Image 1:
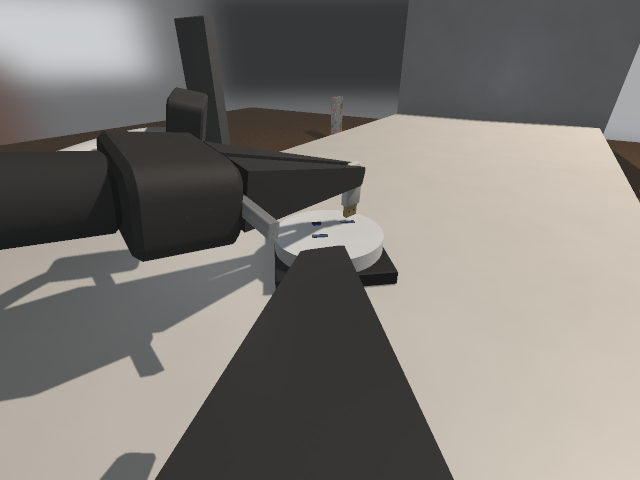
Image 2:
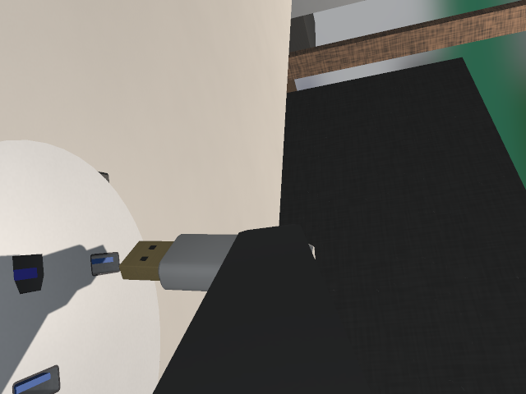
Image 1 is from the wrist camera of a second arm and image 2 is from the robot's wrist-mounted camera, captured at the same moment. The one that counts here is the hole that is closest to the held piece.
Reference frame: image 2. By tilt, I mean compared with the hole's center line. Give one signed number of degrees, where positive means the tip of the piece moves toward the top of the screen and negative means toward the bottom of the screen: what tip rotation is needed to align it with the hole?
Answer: -8
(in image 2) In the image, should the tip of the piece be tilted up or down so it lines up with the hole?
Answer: down
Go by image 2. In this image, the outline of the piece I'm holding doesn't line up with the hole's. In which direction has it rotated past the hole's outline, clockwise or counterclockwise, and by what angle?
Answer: Counterclockwise, 31°.
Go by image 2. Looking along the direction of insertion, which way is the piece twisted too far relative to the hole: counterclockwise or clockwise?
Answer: counterclockwise
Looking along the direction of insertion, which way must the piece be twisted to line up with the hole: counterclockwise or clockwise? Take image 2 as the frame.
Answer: clockwise
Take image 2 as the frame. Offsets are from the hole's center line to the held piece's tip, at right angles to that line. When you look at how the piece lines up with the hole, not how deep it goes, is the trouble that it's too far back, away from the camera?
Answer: Yes
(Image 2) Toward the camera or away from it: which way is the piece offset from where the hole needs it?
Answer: Away
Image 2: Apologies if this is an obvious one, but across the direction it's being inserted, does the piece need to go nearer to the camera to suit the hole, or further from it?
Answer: nearer
